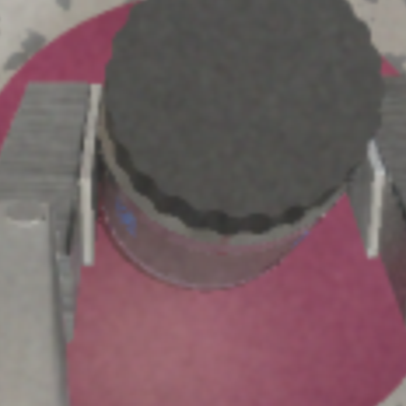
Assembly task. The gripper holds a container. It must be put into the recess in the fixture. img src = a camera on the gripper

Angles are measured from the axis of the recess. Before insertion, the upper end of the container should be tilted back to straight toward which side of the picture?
Left

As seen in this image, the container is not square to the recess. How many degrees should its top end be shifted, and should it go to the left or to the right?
2 degrees, to the left

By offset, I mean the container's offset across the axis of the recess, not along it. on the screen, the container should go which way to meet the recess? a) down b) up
b

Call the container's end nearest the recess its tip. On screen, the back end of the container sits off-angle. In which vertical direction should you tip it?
Down

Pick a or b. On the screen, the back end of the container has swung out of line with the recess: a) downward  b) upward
b

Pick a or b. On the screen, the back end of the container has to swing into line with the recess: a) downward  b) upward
a
